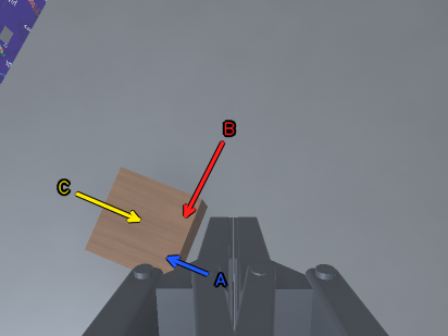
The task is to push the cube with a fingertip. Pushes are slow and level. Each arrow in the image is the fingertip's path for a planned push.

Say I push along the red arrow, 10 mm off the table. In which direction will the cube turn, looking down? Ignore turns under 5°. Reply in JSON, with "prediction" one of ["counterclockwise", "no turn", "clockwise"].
{"prediction": "clockwise"}
